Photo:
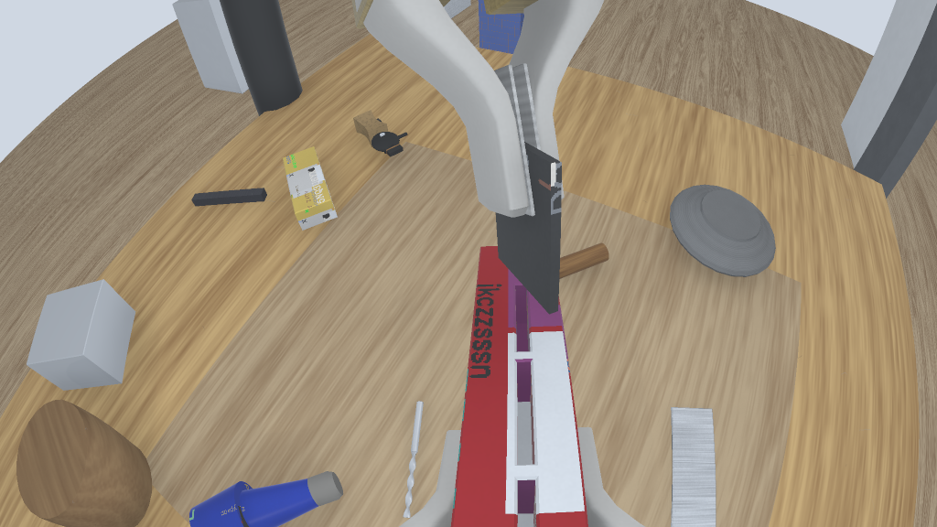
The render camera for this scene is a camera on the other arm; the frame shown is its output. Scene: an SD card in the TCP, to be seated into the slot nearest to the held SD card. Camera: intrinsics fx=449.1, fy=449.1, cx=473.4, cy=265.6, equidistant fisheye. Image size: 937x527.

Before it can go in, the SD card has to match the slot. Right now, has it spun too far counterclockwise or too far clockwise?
counterclockwise

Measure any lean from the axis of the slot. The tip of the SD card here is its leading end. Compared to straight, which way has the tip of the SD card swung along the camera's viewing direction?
Away from the camera

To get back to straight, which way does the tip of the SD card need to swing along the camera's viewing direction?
Toward the camera

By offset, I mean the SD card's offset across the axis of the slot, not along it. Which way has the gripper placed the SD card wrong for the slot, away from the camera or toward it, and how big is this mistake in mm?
Away from the camera, 1.0 mm.

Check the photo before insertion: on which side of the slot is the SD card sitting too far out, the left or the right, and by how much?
The right, 1.0 mm
